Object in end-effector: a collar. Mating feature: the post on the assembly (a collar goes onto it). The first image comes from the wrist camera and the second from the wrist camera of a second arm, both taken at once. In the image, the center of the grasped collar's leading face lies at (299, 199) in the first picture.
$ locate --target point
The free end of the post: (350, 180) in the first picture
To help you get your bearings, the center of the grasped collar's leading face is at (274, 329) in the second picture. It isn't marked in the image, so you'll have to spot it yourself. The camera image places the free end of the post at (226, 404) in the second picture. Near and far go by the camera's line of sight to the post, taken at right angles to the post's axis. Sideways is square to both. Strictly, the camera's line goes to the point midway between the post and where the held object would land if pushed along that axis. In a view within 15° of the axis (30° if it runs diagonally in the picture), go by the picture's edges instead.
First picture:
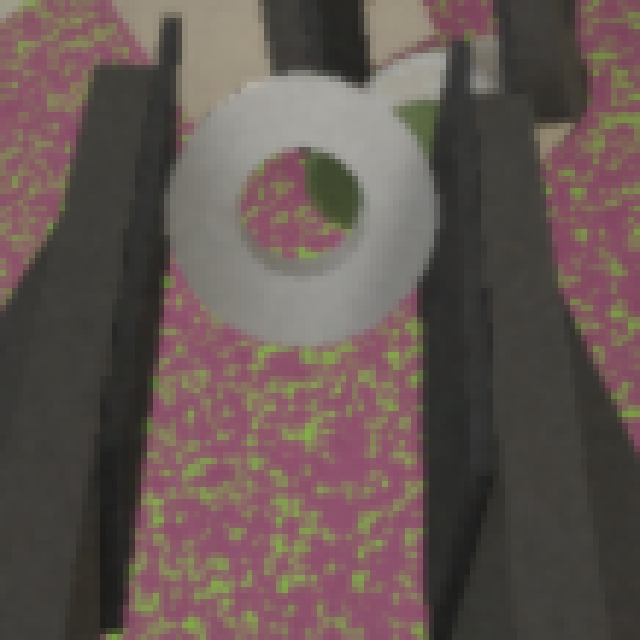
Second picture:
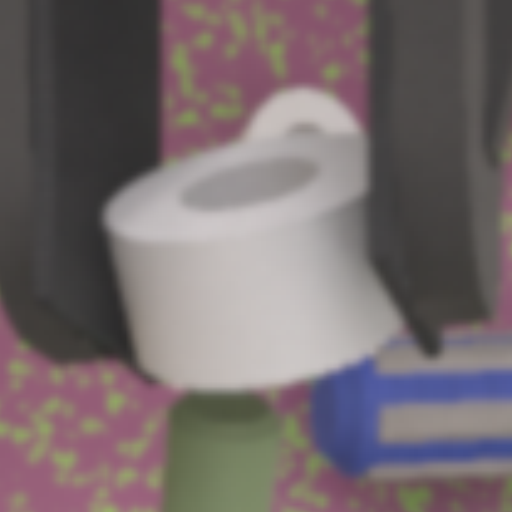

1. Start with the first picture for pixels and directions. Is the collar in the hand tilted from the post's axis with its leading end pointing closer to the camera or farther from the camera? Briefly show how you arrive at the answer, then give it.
Leading end at (299, 199)
10 mm back along its center line: (302, 215)
If it were straight, that would be at (256, 220)
The difference has a component of 41.4 px closer to the camera
At about 15.64 px/mm, that's 41.4 / 15.64 = 2.6 mm
Its tail end leans asin(2.6 / 10) = 15° that way, so its leading end points farther from the camera
Answer: Farther
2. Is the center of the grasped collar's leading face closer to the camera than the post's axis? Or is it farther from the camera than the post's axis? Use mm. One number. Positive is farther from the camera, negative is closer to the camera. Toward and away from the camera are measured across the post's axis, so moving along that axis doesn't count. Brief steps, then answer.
The first picture: leading end at (299, 199), post at (350, 180)
The second picture: leading end at (274, 329), post at (226, 404)
Let g be the gap along the axis, d the offset away from the first picture's camera, and s the offset downward in the first picture
s ≈ -0.4 mm
In the first picture it looks 3.6 mm out along the axis: 0.26 g + 0.96 d + 0.01 s = 3.6
In the second picture it looks 4.6 mm out along the axis: 0.91 g + 0.16 d + 0.39 s = 4.6
Solving: g = 4.8 mm, d = 2.5 mm
Answer: +2.5
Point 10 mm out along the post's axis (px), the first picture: (313, 199)
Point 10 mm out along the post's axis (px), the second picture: (243, 241)
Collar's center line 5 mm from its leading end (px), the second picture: (259, 246)
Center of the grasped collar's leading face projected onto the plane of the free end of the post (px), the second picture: (265, 404)
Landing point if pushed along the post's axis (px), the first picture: (317, 190)
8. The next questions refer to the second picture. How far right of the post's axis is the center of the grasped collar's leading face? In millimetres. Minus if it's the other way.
+2.4
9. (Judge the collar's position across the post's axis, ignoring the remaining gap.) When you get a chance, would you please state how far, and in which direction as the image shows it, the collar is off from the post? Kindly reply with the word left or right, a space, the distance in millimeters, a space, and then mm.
right 2.4 mm
